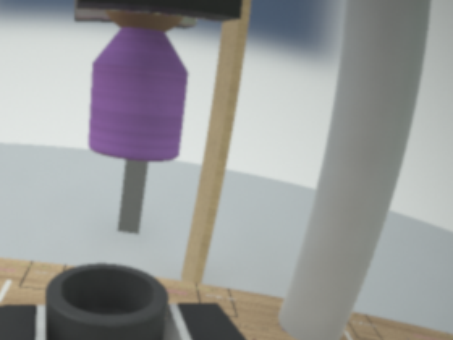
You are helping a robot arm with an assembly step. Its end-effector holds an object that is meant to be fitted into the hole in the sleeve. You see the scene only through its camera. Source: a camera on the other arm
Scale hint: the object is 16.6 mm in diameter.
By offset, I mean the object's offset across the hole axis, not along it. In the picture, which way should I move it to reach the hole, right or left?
left
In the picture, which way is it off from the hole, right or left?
right
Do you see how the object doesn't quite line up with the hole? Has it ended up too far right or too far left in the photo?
It's ended up too far right.
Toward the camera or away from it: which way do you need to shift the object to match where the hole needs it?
Toward
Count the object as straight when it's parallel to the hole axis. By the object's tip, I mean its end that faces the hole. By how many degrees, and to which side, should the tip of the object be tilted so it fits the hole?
2° to the right
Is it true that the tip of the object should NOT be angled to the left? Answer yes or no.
yes
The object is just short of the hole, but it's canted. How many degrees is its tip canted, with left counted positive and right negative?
+2°
